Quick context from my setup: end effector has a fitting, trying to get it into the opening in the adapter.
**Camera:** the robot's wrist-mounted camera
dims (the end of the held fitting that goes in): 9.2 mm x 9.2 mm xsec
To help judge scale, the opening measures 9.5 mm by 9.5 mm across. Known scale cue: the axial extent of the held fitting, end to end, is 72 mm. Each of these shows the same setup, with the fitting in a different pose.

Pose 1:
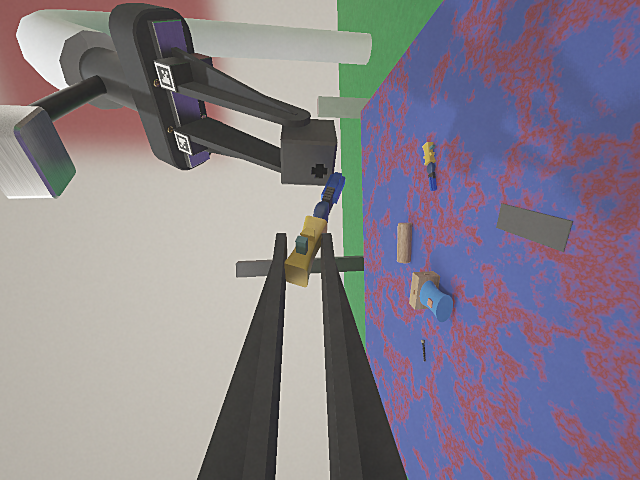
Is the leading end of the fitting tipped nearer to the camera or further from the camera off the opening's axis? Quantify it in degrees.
nearer, 5°
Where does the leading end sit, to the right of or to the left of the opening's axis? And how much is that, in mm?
right, 11 mm
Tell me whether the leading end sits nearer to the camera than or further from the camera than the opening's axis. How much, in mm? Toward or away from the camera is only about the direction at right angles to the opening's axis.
further, 2 mm
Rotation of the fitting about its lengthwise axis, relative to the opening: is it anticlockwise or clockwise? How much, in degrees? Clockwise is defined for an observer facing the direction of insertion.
anticlockwise, 2°
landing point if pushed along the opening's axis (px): (337, 171)
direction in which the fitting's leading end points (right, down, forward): [0.31, -0.74, 0.60]
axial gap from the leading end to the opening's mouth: 6 mm

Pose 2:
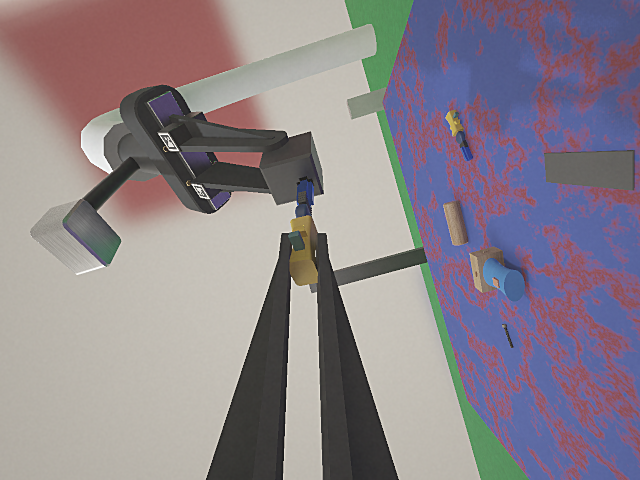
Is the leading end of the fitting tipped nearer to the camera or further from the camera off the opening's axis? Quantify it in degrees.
0°
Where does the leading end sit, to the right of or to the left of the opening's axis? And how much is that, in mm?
0 mm
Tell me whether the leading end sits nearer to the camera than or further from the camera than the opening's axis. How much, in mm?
0 mm
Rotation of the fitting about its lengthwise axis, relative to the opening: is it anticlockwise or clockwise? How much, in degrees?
0°
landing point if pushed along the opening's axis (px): (305, 184)
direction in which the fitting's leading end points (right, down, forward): [-0.03, -0.67, 0.74]
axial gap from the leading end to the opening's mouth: 2 mm

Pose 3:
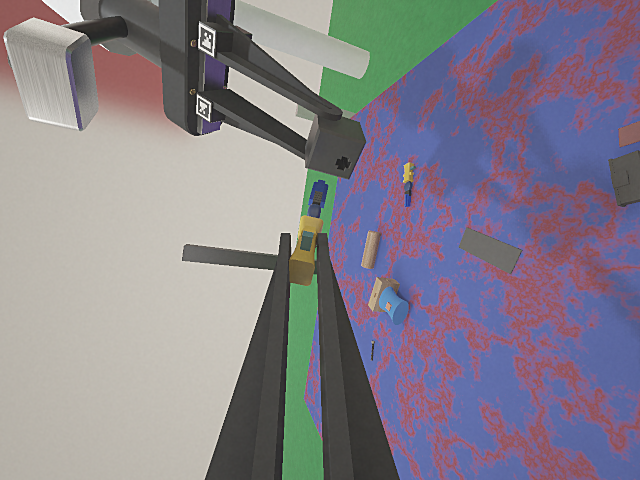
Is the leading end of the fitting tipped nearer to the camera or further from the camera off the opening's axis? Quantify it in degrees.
further, 3°
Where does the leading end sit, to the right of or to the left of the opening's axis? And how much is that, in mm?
left, 16 mm
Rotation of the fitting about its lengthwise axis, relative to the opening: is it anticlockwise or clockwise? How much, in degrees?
anticlockwise, 8°
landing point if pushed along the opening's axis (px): (319, 165)
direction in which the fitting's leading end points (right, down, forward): [0.13, -0.67, 0.73]
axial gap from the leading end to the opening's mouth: 23 mm

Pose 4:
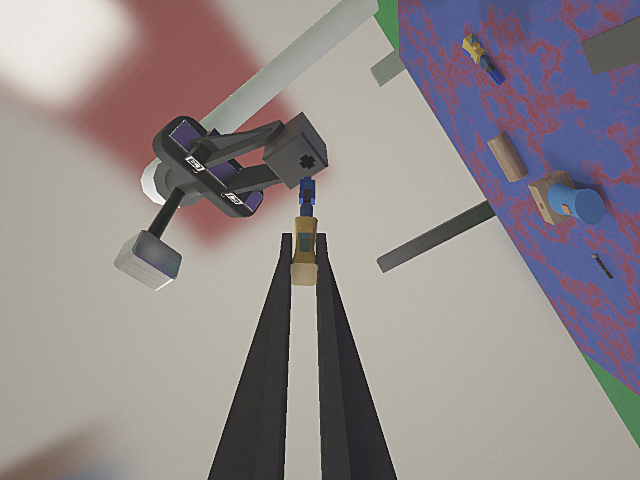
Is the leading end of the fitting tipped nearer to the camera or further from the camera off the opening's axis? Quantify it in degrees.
nearer, 1°
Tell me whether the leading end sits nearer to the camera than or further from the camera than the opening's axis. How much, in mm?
further, 3 mm
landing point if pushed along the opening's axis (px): (307, 165)
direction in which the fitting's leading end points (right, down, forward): [-0.01, -0.71, 0.70]
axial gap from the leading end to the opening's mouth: 19 mm

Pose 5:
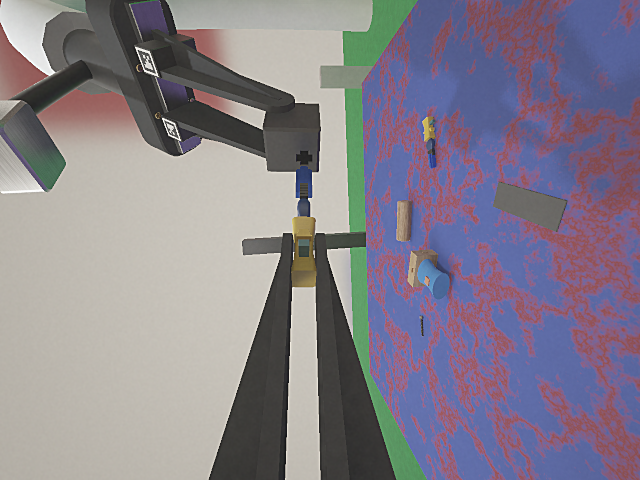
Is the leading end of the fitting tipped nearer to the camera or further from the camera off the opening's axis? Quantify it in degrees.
nearer, 5°
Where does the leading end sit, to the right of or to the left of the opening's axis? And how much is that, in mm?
0 mm
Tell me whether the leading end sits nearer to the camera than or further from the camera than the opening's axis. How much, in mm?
further, 3 mm
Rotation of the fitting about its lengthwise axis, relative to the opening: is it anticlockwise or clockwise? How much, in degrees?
0°
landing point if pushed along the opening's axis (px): (304, 162)
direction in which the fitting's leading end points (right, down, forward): [-0.03, -0.81, 0.58]
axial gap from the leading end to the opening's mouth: 9 mm
